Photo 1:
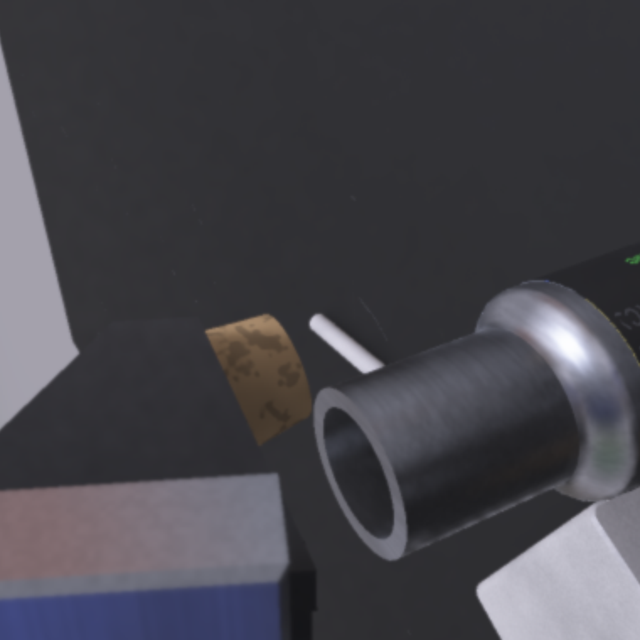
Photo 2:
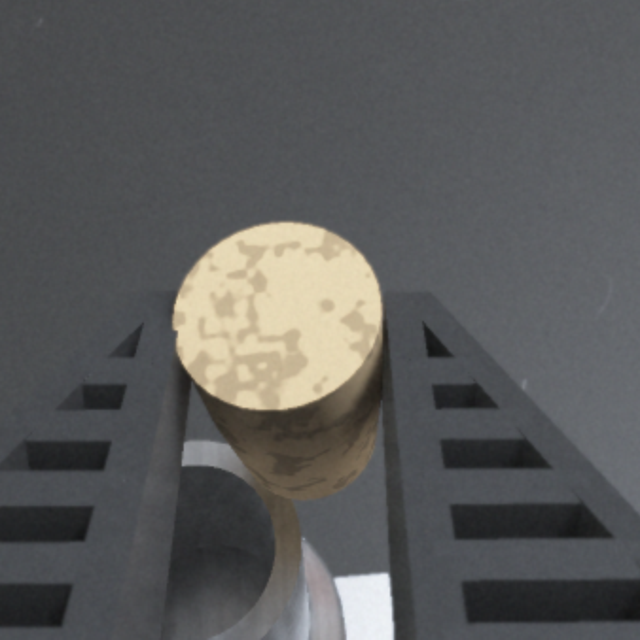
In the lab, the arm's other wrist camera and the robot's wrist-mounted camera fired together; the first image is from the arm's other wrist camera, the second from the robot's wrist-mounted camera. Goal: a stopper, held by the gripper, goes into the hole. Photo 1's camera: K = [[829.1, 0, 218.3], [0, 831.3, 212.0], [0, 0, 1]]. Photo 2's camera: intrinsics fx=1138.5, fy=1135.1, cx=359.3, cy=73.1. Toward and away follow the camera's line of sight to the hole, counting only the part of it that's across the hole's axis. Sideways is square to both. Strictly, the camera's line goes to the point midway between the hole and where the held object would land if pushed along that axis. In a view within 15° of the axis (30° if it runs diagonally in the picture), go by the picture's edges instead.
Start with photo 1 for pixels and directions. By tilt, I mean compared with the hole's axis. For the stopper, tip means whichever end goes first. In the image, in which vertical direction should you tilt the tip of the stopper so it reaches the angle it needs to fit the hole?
Down
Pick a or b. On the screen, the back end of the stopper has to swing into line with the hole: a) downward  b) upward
b
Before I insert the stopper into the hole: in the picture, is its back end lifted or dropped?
Dropped
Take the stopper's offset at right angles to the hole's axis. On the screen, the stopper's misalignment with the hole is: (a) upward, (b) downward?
(a) upward
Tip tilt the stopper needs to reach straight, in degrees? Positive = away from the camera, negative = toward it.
+3°
